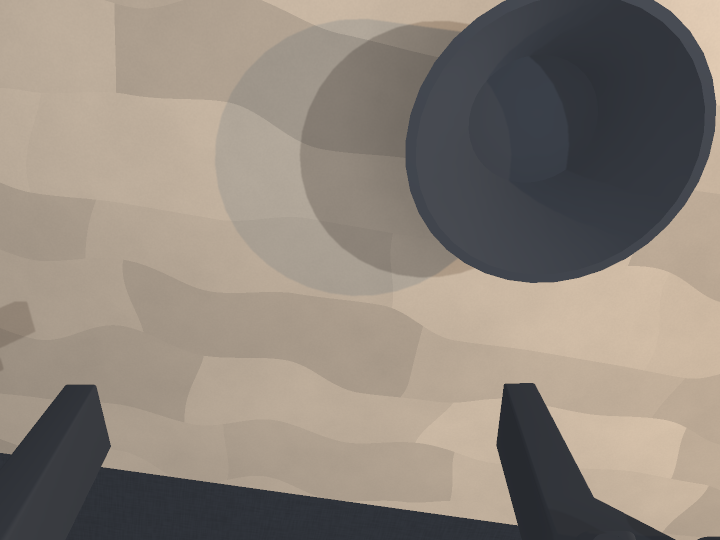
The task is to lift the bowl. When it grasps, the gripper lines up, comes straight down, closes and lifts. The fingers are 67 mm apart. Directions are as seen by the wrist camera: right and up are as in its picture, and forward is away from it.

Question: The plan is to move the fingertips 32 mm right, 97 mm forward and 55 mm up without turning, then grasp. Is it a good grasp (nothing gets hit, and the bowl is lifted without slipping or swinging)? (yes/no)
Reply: no

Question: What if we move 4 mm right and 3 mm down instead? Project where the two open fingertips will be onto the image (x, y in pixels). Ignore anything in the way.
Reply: [126, 433] and [521, 432]

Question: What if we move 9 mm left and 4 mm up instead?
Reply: [52, 393] and [447, 392]
